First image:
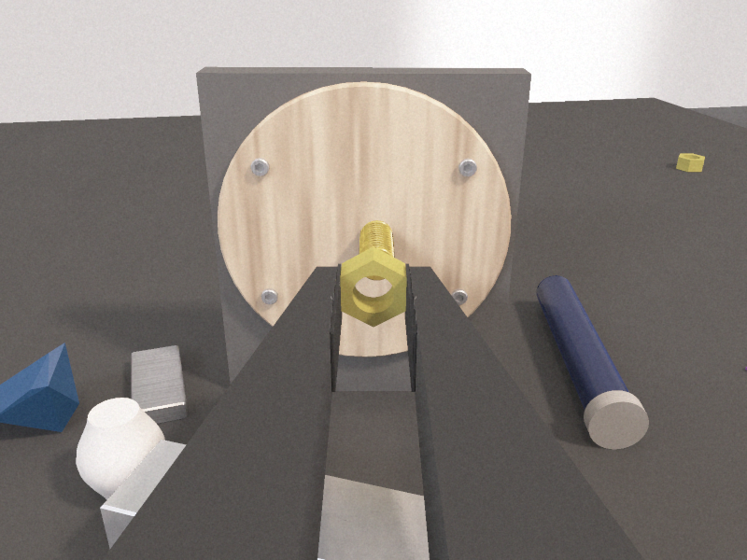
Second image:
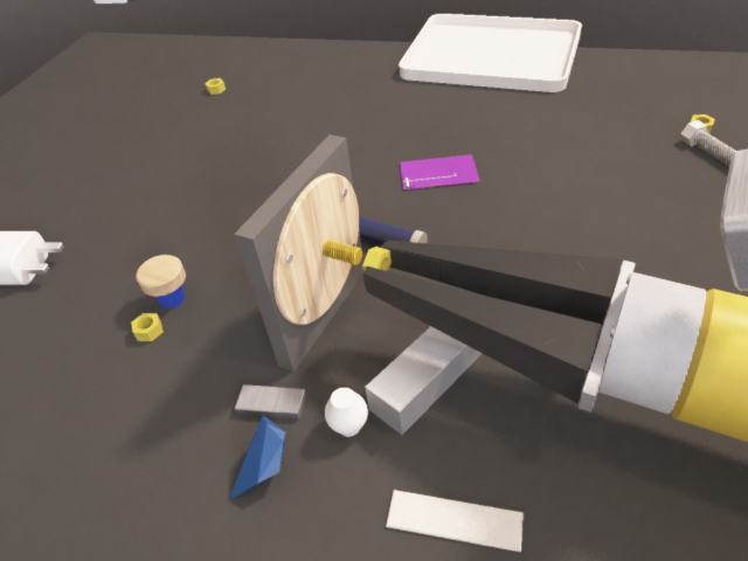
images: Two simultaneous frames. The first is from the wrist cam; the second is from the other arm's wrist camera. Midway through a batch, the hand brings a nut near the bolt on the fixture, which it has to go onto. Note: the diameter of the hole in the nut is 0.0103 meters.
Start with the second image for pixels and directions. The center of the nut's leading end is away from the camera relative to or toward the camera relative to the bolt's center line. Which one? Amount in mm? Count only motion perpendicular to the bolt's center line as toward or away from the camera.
0 mm
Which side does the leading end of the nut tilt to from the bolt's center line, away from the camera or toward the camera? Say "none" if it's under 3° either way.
none
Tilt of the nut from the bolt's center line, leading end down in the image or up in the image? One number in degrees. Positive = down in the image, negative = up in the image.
0.0
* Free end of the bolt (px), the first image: [376, 264]
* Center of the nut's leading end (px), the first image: [373, 279]
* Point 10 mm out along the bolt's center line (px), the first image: [377, 281]
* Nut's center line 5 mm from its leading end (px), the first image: [373, 288]
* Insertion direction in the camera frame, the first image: [0.00, -0.44, 0.90]
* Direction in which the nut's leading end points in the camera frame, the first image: [0.00, -0.44, 0.90]
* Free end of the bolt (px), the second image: [358, 256]
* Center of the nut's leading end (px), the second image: [370, 262]
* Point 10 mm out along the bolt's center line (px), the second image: [374, 261]
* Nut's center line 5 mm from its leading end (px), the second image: [378, 264]
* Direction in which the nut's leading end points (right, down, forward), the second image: [-0.89, -0.26, 0.38]
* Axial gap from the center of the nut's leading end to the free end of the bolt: 8 mm
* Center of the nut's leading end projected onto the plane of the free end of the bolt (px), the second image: [357, 258]
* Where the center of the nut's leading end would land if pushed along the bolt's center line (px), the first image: [373, 266]
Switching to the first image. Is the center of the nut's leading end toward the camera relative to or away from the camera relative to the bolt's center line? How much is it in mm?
Away, 1 mm
